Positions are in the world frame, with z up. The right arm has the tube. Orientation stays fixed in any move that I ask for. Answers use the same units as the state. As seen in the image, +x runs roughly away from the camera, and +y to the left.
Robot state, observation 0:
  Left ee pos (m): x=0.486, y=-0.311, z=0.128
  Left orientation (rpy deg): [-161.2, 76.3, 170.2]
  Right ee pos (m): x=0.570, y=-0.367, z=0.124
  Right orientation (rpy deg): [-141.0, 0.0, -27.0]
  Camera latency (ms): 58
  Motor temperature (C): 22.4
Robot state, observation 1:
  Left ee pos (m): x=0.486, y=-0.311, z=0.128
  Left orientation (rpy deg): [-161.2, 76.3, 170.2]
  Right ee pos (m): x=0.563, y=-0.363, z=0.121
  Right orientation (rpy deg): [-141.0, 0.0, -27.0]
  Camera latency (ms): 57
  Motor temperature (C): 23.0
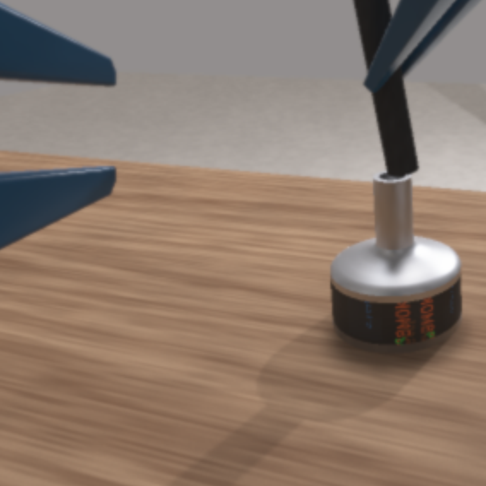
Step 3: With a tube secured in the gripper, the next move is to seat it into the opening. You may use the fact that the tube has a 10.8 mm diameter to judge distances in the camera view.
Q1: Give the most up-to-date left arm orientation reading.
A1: [-161.2, 76.3, 170.2]
